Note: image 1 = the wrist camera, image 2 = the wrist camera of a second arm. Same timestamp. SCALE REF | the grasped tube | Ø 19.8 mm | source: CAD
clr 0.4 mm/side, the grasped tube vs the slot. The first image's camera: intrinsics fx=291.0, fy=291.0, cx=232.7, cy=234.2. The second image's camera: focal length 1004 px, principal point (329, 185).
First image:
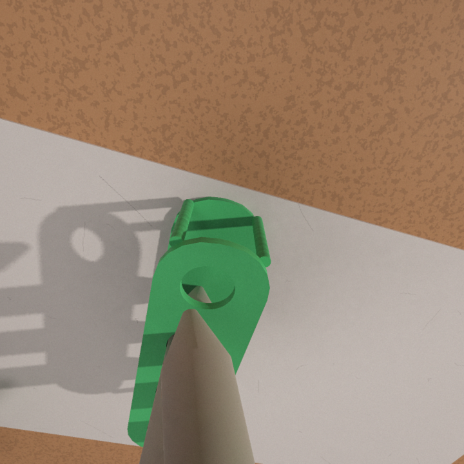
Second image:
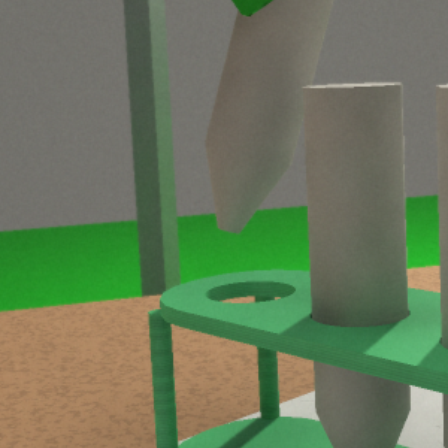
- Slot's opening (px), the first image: (207, 288)
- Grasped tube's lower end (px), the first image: (190, 313)
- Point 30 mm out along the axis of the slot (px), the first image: (200, 357)
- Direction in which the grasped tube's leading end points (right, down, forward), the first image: [-0.22, -0.64, 0.73]
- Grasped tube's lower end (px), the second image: (228, 230)
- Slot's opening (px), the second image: (250, 291)
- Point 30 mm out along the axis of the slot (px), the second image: (244, 160)
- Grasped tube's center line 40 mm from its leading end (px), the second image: (273, 55)
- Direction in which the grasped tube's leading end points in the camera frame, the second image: [-0.25, 0.97, 0.04]
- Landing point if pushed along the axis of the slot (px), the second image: (232, 295)
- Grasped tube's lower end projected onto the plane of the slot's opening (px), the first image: (195, 284)
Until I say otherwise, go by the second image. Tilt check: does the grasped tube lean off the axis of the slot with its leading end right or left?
Left
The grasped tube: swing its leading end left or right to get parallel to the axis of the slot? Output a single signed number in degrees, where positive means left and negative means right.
-17
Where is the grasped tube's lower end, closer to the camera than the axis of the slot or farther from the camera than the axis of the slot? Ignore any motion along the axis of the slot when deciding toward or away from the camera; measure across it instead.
Closer
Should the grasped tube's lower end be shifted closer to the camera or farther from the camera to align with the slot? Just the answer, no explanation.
Farther
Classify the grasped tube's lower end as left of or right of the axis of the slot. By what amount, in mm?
Left, 4.2 mm
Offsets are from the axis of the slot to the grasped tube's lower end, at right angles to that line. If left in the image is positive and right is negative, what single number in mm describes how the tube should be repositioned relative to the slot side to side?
-4.2 mm
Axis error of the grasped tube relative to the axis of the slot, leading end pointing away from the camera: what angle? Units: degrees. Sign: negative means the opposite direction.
-4
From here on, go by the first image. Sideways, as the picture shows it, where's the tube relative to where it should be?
Too far left
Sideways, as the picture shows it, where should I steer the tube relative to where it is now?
Further right
